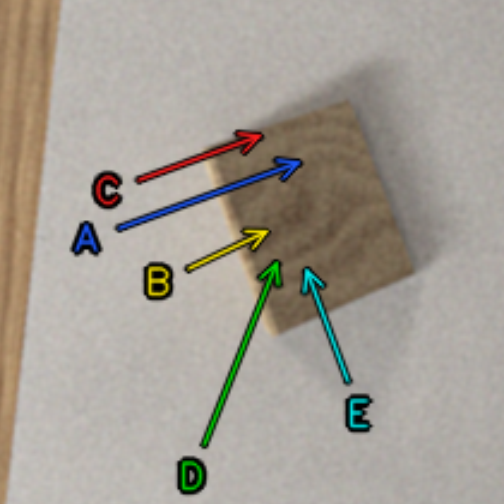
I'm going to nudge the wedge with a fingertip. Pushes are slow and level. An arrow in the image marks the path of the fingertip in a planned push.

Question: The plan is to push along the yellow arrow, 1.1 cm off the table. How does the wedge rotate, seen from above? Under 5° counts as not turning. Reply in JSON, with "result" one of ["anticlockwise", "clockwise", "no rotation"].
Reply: {"result": "no rotation"}
